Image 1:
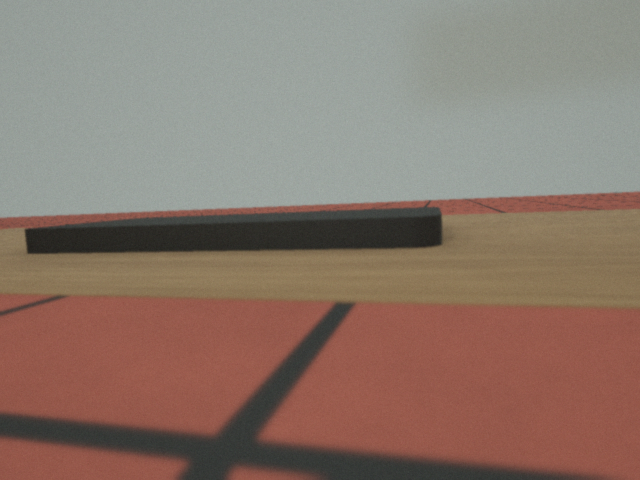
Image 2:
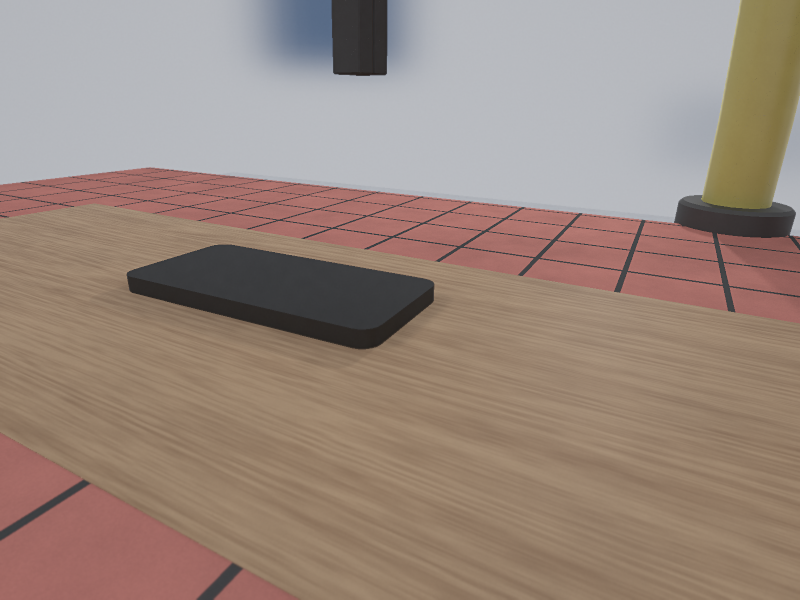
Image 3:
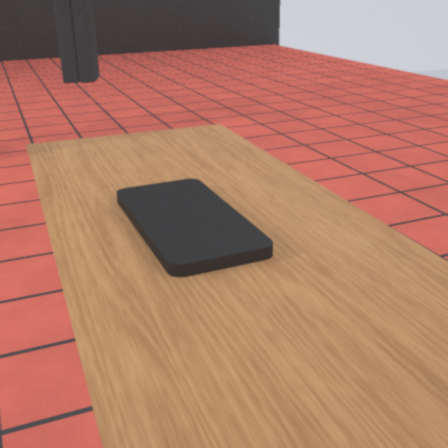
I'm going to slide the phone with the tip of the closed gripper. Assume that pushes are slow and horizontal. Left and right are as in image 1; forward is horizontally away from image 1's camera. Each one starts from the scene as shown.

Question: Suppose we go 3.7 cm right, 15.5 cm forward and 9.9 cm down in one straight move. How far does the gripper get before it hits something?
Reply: All the way

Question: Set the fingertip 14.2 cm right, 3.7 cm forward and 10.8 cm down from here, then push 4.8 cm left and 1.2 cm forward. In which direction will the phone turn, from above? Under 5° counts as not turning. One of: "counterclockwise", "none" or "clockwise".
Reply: none

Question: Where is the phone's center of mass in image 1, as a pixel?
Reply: (245, 228)
